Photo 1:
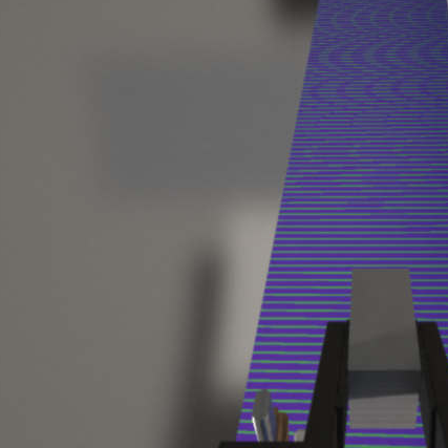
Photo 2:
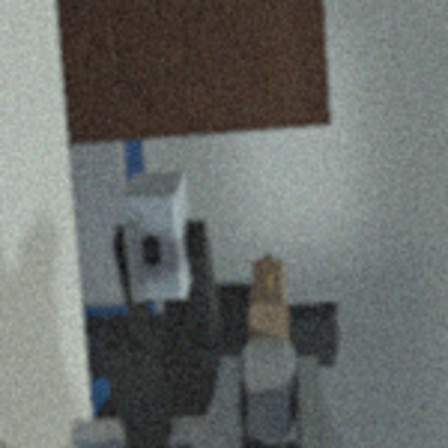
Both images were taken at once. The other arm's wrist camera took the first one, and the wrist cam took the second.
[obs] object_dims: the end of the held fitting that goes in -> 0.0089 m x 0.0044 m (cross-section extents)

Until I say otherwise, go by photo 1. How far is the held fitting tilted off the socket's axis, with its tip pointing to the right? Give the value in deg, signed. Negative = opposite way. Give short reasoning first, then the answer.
Tip at [261, 404]
20 mm back along its center line: [268, 438]
If it were straight, that would be at [270, 444]
The difference has a component of 1.5 px to the left
At about 3.48 px/mm, that's 1.5 / 3.48 = 0.4 mm
Its rear end leans asin(0.4 / 20) = 1° that way, so its tip points to the right
Answer: 1
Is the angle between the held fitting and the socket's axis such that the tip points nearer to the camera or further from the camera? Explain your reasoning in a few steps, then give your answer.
Tip at [261, 404]
20 mm back along its center line: [268, 438]
If it were straight, that would be at [270, 444]
The difference has a component of 5.5 px further from the camera
At about 3.35 px/mm, that's 5.5 / 3.35 = 1.6 mm
Its rear end leans asin(1.6 / 20) = 5° that way, so its tip points nearer to the camera
Answer: Nearer
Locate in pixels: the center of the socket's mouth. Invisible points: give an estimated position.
[383, 373]
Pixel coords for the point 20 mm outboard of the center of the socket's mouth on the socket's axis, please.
[381, 417]
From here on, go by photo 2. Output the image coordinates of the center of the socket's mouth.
[151, 251]
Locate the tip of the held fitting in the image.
[268, 268]
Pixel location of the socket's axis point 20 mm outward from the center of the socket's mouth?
[140, 281]
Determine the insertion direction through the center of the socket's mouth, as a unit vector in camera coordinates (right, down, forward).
[0.03, -0.46, 0.89]
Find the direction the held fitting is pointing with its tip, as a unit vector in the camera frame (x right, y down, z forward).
[0.00, -0.39, 0.92]
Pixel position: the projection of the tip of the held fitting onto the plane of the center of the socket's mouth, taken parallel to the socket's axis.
[270, 252]
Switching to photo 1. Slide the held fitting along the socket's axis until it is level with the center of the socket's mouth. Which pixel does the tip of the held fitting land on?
[255, 378]
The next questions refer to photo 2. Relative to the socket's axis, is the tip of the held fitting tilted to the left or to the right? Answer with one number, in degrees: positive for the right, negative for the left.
-1
